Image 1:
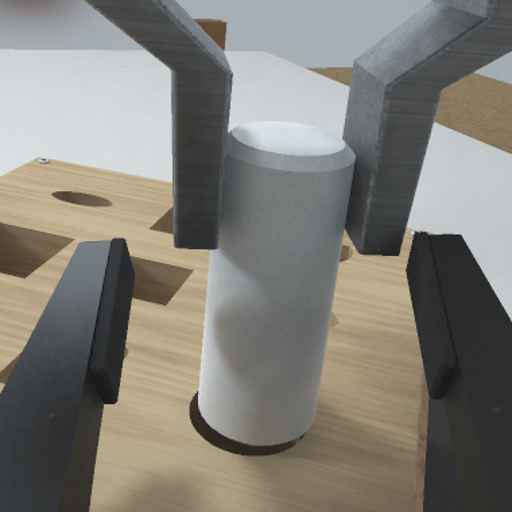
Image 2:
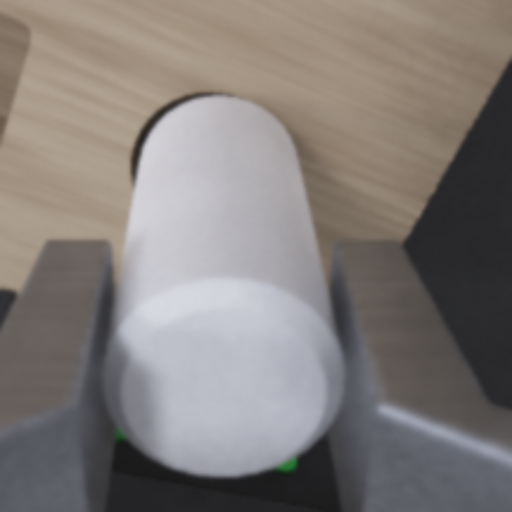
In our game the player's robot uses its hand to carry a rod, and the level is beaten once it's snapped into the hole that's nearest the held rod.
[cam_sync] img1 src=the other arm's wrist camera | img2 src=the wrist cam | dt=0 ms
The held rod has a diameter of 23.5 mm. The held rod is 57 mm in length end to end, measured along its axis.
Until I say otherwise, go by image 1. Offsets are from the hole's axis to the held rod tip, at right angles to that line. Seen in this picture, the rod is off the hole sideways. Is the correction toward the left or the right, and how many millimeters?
Toward the left, 1 mm
